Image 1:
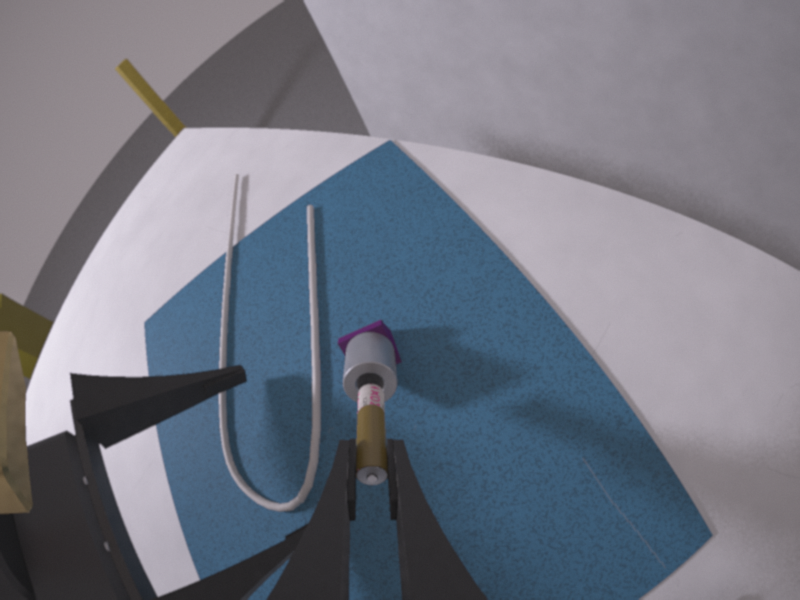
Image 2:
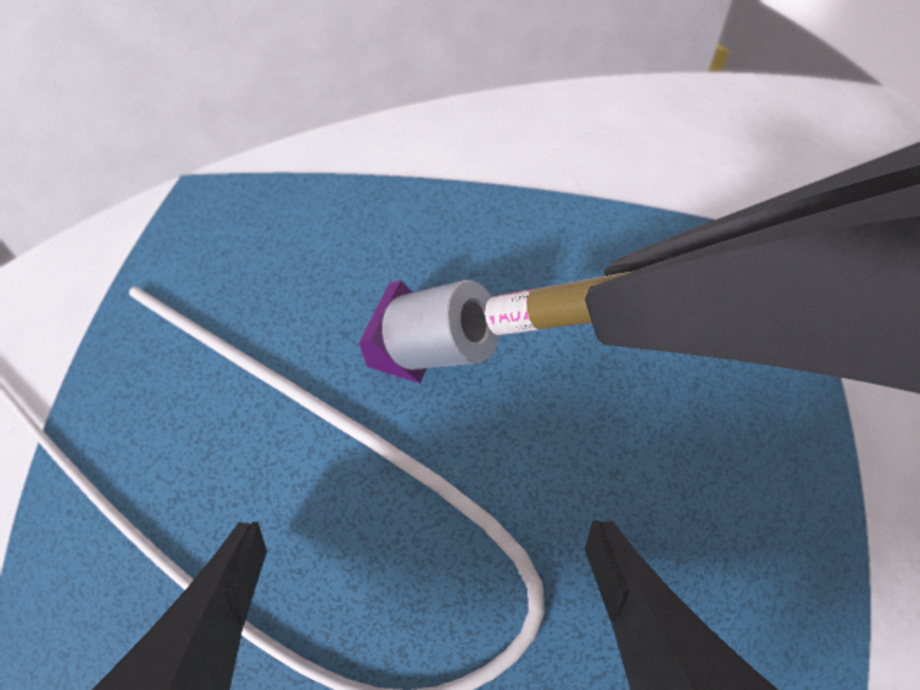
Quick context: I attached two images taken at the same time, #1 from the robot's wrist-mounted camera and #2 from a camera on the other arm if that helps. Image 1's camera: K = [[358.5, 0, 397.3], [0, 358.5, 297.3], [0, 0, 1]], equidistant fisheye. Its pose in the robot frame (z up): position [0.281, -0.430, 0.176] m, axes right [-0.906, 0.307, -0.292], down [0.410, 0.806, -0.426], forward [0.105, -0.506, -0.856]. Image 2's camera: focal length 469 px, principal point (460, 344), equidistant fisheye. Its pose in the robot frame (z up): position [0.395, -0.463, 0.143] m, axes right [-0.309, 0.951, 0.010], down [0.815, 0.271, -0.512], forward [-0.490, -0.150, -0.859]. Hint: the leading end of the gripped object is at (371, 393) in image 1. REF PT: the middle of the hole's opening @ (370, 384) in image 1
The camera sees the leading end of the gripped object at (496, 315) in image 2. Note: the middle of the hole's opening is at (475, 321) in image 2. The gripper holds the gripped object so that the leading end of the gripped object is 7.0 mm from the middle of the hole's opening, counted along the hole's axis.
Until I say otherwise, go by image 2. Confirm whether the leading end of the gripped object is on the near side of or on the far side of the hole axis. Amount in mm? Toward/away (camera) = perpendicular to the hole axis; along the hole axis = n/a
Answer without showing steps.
far side, 0.2 mm
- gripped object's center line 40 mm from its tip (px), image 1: (371, 466)
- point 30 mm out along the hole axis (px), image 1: (370, 432)
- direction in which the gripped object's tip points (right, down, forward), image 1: [-0.06, -0.38, 0.92]
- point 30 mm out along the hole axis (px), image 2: (571, 306)
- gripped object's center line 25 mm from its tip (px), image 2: (578, 302)
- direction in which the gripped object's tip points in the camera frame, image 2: [-0.76, 0.09, 0.64]
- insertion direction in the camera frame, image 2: [-0.76, 0.09, 0.64]
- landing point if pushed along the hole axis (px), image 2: (475, 319)
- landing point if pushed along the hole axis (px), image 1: (371, 384)
